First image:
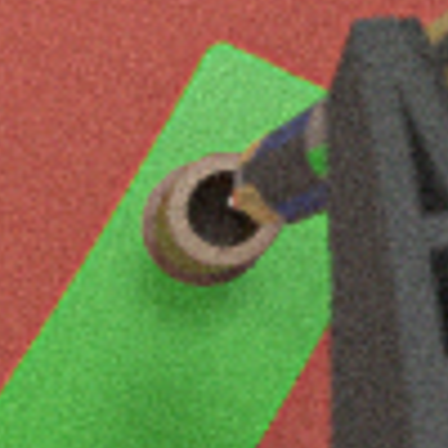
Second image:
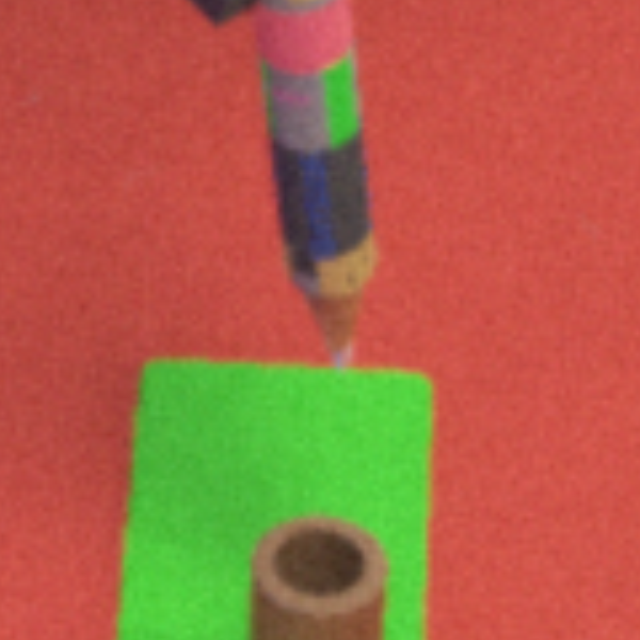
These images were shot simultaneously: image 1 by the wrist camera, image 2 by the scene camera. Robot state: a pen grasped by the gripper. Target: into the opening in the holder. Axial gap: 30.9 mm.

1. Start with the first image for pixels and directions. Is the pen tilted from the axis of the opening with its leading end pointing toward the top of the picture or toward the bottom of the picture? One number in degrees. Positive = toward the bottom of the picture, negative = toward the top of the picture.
2
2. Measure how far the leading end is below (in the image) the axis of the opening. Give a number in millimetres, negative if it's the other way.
1.6
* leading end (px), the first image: [234, 203]
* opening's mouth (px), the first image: [226, 208]
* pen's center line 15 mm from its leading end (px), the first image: [270, 185]
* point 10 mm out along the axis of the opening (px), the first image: [235, 202]
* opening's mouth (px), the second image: [319, 562]
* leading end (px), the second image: [342, 367]
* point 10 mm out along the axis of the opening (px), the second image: [323, 506]
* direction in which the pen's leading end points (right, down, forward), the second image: [0.10, 0.55, 0.83]
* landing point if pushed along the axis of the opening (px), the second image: [331, 546]
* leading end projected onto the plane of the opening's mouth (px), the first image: [208, 221]
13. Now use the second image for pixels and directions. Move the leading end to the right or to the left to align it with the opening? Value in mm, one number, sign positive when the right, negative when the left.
-1.3
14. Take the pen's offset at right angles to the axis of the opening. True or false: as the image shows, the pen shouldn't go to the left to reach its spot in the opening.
False
